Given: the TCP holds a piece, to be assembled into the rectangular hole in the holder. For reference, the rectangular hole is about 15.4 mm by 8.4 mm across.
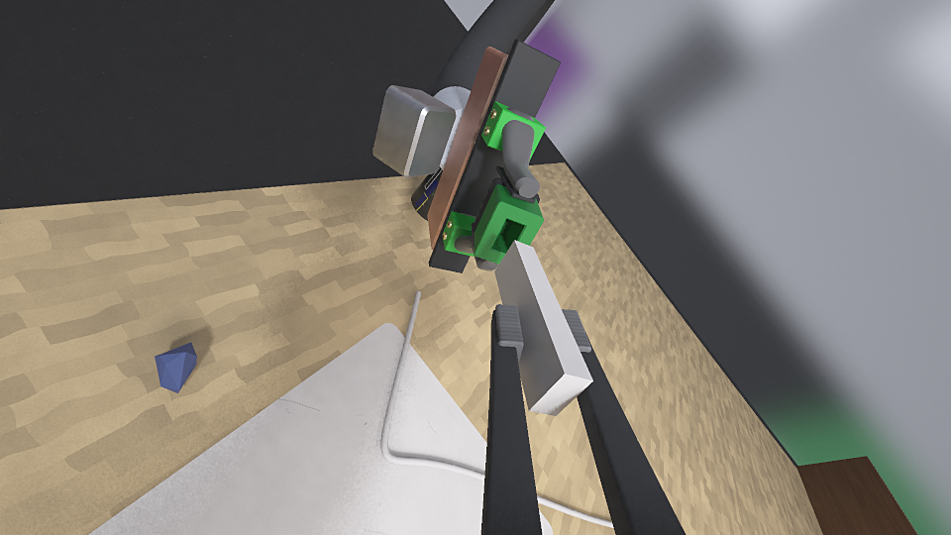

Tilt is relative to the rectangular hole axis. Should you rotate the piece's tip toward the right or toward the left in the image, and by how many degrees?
Toward the right, 6°
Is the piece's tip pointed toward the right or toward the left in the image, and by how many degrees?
Toward the left, 6°
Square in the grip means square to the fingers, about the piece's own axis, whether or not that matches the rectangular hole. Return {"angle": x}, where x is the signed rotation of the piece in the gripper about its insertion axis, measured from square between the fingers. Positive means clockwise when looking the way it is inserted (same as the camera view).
{"angle": 21}
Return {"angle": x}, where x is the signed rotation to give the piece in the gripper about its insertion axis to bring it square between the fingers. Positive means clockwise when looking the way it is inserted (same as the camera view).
{"angle": -21}
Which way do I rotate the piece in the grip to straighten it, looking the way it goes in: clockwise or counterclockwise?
counterclockwise
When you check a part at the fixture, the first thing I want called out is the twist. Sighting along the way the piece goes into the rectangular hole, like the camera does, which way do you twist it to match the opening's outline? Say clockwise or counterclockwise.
counterclockwise
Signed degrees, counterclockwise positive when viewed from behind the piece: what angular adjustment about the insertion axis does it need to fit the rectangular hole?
+4
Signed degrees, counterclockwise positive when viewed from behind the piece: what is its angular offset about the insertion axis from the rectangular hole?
-4
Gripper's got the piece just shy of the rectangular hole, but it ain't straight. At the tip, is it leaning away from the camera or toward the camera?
Toward
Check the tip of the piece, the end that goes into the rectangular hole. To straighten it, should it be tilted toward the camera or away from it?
Away from it
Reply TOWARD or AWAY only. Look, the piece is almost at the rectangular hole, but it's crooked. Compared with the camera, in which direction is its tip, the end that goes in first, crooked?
TOWARD
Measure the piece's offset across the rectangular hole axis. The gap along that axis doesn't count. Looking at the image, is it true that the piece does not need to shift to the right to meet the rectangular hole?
Yes
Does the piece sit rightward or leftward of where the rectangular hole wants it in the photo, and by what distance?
Rightward, 0.9 mm
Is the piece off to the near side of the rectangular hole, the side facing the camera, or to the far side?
near
